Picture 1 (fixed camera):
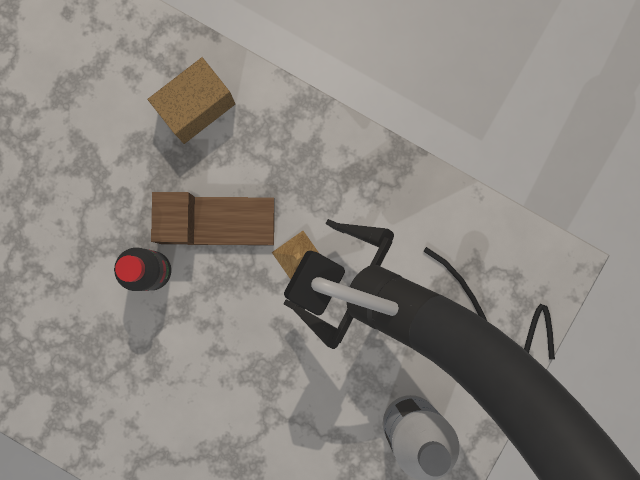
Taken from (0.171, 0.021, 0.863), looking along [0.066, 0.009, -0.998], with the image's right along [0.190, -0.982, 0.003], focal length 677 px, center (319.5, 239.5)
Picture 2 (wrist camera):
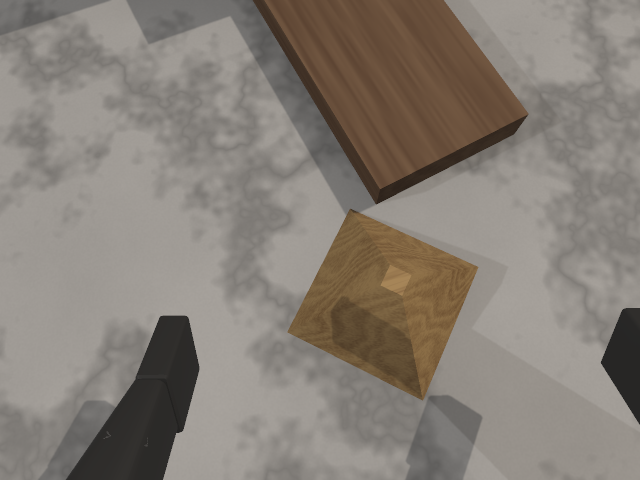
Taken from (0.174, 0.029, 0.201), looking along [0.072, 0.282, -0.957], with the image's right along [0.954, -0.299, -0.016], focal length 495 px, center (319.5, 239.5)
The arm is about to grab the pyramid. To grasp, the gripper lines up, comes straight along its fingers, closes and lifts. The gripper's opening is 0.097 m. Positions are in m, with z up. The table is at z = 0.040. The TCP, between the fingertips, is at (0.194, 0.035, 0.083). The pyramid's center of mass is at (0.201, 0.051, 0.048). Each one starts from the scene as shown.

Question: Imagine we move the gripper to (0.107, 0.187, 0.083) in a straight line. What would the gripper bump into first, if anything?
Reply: Nothing

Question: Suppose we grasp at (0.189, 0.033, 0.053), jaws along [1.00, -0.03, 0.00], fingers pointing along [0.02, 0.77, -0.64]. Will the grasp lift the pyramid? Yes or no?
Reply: No
